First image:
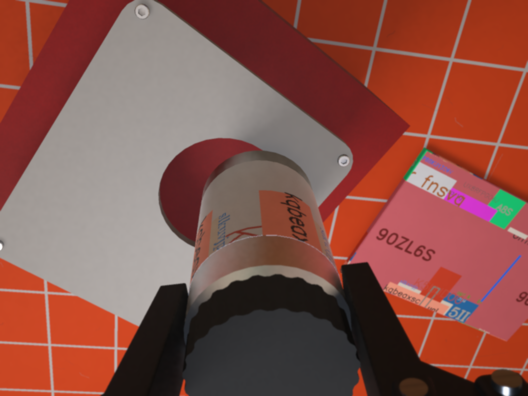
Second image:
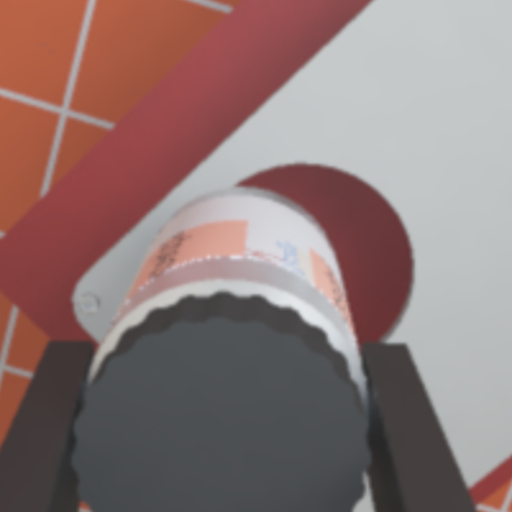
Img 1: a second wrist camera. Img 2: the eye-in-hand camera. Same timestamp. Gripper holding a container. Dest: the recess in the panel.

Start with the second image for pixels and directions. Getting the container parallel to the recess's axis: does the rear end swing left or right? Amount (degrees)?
1.6° left

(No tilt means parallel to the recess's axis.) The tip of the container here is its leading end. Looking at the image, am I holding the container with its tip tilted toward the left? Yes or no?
Yes

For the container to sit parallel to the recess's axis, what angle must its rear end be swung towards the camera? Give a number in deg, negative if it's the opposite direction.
-1.3

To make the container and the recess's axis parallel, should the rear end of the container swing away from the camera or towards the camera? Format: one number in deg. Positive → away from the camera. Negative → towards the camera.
+1.3

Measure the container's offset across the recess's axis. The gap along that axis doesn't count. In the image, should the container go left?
No

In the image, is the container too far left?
Yes
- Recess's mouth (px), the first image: [223, 198]
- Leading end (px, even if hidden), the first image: [257, 199]
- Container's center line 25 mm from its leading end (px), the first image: [260, 233]
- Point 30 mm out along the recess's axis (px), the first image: [223, 237]
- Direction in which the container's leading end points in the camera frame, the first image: [-0.05, -0.46, 0.88]
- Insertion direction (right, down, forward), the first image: [-0.08, -0.44, 0.89]
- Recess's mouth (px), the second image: [302, 273]
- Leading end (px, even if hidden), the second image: [241, 280]
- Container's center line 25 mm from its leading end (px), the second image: [237, 315]
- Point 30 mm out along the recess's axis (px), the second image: [302, 317]
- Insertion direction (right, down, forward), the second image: [0.02, -0.28, 0.96]
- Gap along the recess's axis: 5.8 mm
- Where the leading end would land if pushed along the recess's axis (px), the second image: [243, 272]
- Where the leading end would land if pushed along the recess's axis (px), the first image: [256, 193]

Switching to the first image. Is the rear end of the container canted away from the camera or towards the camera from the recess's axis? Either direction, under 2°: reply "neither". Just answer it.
neither

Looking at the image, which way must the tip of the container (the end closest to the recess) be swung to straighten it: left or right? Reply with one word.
left
